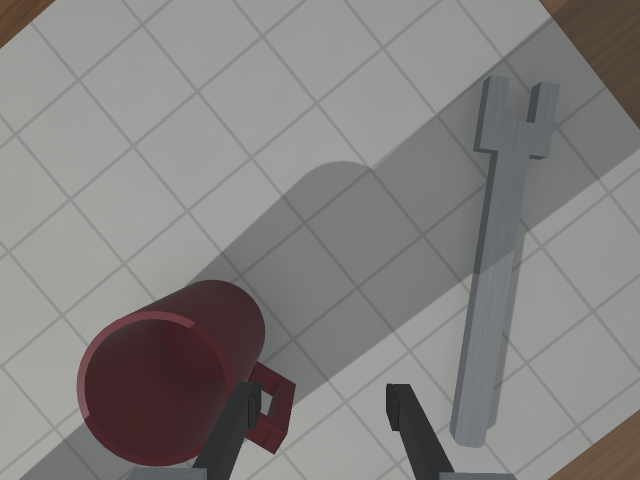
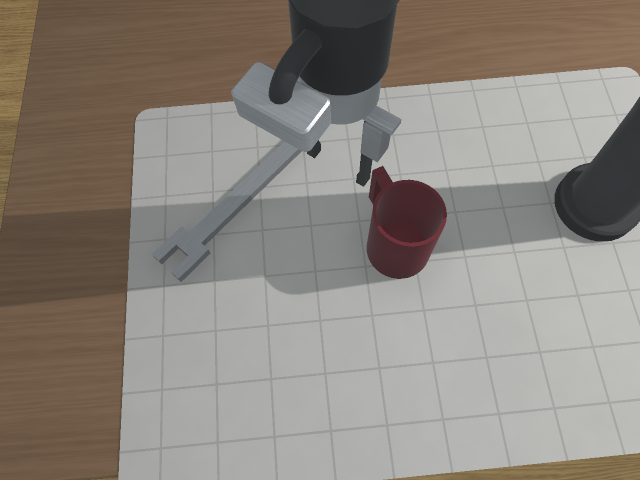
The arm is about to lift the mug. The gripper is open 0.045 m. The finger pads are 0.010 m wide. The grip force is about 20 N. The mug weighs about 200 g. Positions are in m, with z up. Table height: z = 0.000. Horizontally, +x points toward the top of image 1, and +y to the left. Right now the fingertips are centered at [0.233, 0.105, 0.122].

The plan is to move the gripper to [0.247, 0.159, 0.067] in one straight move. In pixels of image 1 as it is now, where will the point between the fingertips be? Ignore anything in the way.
[214, 319]

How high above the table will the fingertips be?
0.067 m

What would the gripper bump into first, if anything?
The mug
